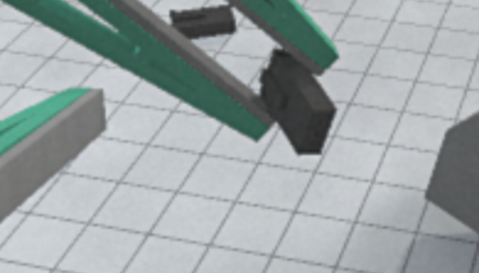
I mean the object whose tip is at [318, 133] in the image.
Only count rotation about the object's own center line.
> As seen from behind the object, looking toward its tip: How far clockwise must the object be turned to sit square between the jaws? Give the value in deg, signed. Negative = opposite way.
-30
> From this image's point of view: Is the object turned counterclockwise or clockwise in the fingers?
counterclockwise
